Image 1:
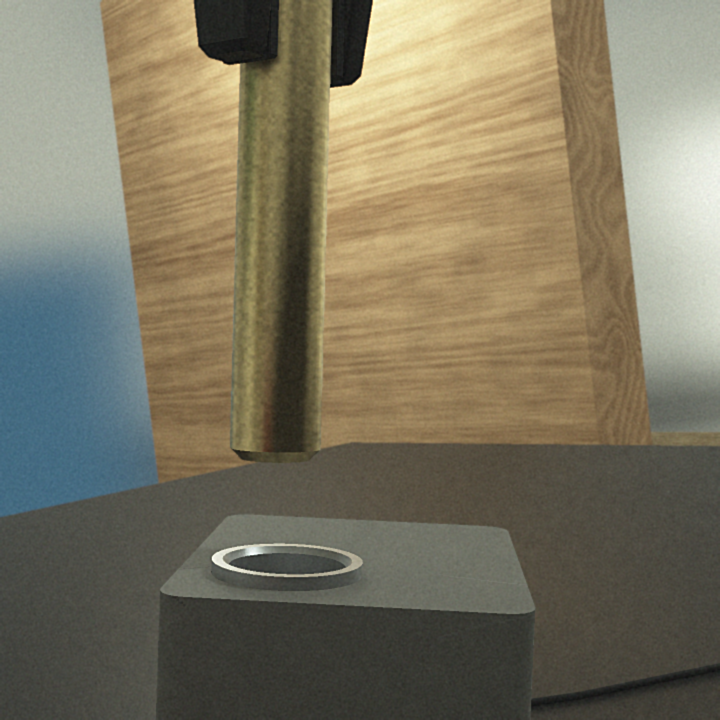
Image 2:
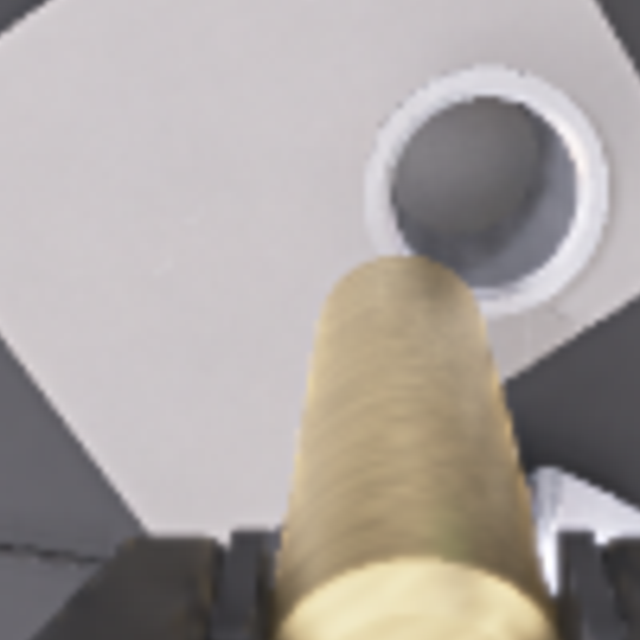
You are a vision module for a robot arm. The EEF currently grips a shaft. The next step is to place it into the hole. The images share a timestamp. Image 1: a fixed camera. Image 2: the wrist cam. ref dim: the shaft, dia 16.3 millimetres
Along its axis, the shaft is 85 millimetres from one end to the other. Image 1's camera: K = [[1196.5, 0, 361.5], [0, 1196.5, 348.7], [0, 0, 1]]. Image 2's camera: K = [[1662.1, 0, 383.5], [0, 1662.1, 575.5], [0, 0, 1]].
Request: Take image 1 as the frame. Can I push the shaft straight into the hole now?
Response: Not yet. Swing the shaft's tail end 2.2 degrees closer to the camera, pivoting on its tip. Move the shaft 2.8 mm right and 14.5 mm closer to the camera. Then push it straight in.

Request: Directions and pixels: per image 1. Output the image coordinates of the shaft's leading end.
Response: (275, 459)

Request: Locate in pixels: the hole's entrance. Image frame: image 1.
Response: (287, 559)

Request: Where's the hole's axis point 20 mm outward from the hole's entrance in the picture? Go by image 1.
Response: (291, 440)

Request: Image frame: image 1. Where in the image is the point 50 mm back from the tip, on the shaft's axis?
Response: (282, 180)

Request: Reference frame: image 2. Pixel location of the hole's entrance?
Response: (486, 195)

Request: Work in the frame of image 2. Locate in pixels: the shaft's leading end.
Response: (400, 334)

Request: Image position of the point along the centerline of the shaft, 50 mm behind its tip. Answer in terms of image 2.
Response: (407, 501)

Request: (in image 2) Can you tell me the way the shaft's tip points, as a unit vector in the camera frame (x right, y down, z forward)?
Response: [0.00, -0.37, 0.93]

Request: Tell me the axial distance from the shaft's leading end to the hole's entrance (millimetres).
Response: 14.8 mm

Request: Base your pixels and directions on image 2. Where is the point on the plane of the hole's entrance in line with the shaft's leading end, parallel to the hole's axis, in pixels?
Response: (396, 306)

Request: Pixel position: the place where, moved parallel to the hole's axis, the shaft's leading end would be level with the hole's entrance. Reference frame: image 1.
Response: (272, 541)
